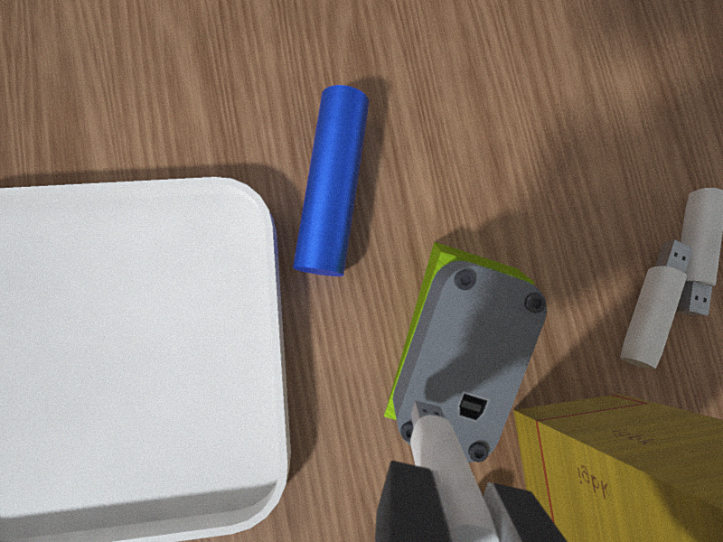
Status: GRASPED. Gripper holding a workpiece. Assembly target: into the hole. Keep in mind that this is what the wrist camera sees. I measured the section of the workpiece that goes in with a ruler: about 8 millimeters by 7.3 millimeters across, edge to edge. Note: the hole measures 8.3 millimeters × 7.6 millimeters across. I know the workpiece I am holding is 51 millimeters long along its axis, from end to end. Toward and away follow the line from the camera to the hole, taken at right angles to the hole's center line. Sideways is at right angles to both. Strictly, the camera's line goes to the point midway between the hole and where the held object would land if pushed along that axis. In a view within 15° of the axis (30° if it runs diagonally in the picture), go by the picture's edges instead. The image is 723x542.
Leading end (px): [424, 414]
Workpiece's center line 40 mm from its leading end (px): [455, 509]
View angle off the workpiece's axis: 29°
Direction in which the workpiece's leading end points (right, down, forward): [-0.01, -0.14, 0.99]
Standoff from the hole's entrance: 8.3 mm
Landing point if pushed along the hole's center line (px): [420, 401]

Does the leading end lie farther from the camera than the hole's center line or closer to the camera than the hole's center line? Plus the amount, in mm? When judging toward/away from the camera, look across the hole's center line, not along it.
Closer, 9.2 mm

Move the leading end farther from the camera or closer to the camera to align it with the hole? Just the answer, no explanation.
Farther

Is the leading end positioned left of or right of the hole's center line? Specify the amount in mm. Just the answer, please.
Left, 14.5 mm

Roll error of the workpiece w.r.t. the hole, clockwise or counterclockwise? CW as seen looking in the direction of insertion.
Counterclockwise

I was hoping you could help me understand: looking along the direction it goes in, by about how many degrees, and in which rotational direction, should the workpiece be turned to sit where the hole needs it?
4° clockwise

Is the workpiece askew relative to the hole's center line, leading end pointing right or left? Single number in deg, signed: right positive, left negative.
1

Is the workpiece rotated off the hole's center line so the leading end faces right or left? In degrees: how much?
Right, 1°
